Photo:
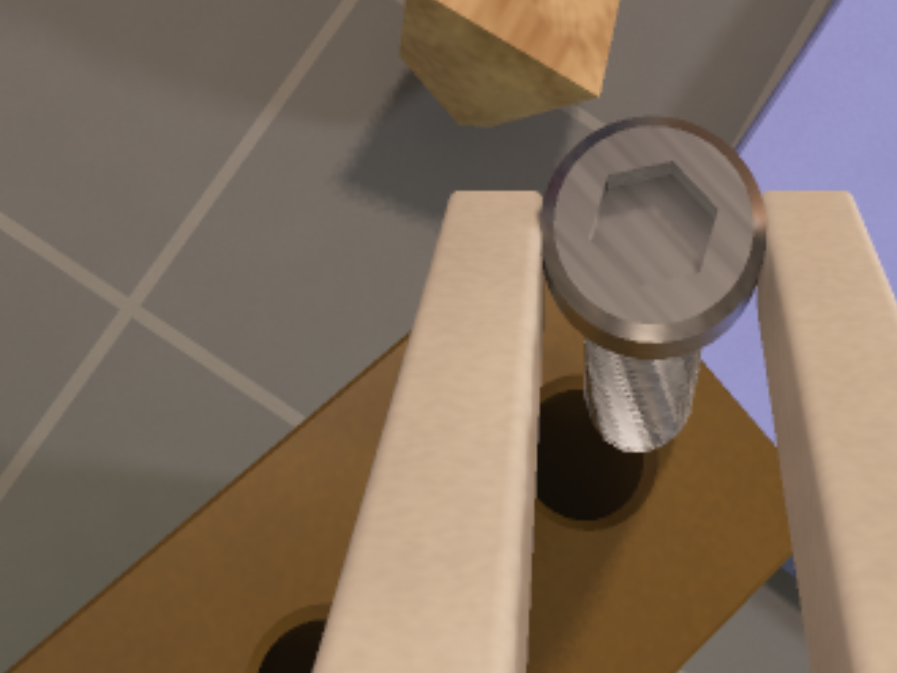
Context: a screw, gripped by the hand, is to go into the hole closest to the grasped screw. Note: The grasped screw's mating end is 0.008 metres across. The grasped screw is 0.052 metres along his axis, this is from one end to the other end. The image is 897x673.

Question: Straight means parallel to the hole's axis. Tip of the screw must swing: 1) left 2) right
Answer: 1
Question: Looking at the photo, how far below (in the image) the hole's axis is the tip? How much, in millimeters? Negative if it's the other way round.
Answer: -3.6
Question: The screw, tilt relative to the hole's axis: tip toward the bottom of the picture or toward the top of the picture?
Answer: up
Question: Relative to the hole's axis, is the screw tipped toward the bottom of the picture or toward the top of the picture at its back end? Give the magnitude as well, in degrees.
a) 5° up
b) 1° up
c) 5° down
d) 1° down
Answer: c
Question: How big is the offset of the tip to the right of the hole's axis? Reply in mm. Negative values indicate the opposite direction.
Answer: 3.5
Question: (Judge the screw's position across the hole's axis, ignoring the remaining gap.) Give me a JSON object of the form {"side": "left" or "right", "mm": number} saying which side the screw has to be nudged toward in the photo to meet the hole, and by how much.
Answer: {"side": "left", "mm": 3.5}
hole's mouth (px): (585, 451)
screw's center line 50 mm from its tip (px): (652, 233)
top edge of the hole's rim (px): (585, 386)
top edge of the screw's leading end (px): (638, 345)
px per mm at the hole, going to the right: 13.2
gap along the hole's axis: 2.1 mm
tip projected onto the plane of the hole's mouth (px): (631, 404)
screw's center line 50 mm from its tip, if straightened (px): (880, 173)
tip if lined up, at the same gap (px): (592, 444)
